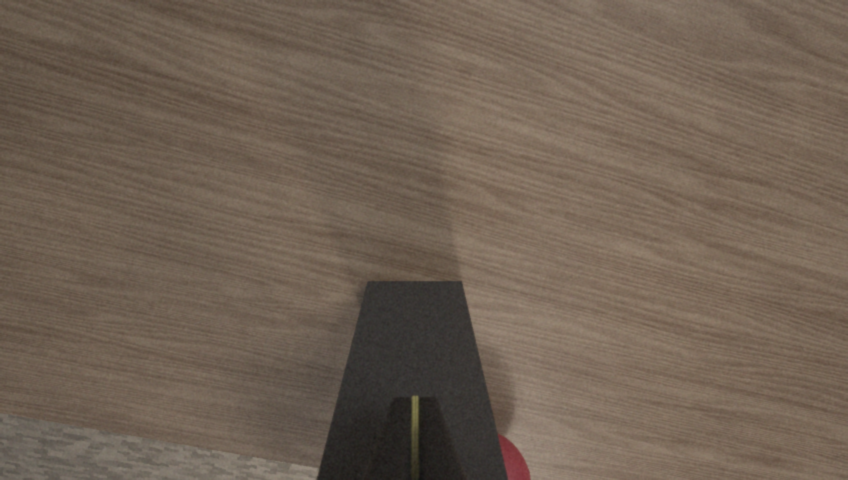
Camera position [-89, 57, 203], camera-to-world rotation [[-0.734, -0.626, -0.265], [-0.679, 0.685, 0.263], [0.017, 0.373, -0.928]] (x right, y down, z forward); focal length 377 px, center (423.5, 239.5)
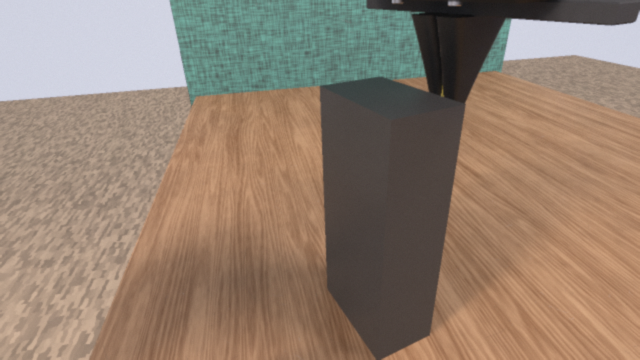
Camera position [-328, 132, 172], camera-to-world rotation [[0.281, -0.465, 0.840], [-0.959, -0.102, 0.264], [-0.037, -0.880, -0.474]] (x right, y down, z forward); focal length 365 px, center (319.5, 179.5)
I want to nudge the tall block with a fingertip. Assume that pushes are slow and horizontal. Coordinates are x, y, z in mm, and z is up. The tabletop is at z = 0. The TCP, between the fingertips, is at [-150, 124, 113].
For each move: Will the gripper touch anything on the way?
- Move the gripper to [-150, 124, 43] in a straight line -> Yes.
